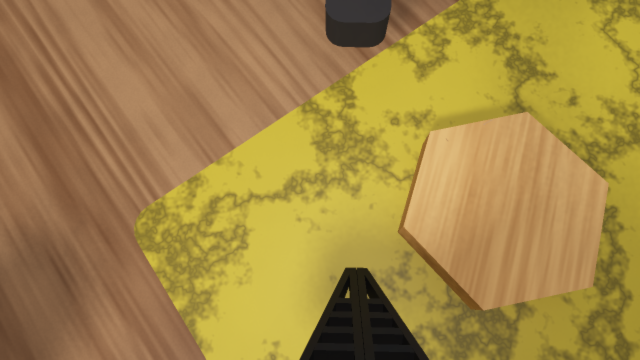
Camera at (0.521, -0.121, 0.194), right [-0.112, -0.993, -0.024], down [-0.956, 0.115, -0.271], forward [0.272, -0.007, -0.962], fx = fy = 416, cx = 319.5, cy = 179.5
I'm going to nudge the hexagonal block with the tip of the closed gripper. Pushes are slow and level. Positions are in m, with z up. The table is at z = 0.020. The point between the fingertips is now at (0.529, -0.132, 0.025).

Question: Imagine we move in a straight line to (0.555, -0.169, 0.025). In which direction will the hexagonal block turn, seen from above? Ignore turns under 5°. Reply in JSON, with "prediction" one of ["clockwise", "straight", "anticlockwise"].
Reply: {"prediction": "clockwise"}
